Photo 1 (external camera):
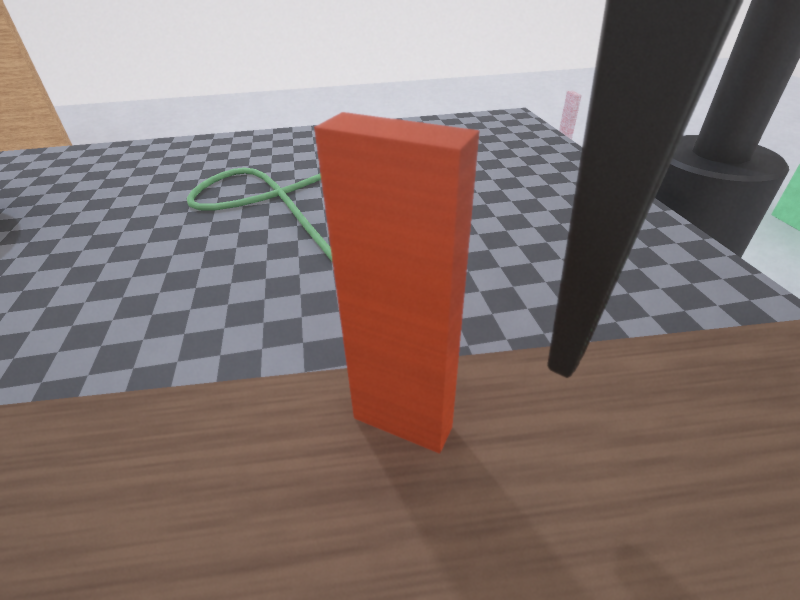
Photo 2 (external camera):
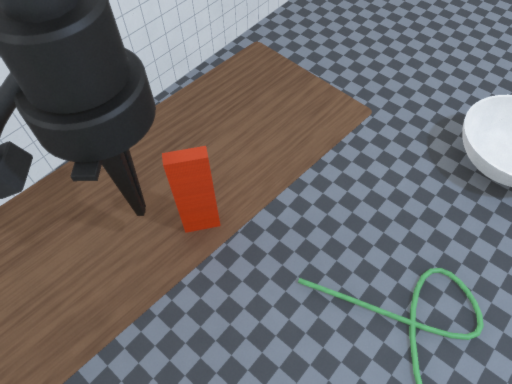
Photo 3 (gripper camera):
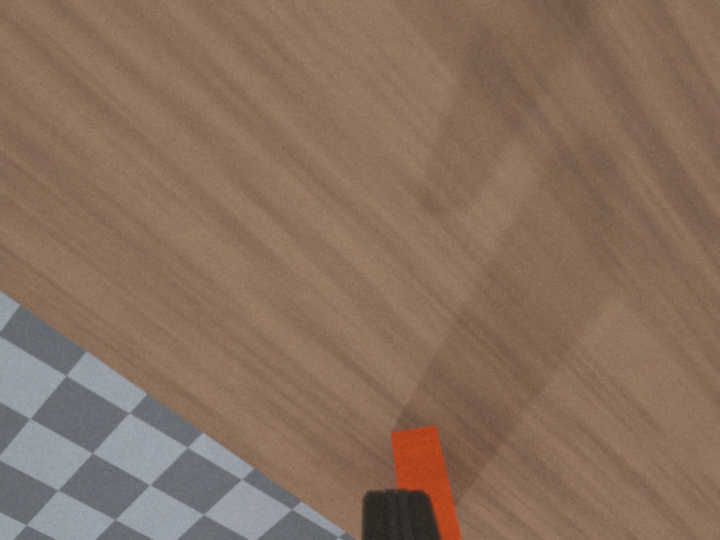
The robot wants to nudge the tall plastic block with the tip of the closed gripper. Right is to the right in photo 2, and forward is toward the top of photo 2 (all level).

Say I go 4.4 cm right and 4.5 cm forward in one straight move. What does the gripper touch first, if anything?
The tall plastic block
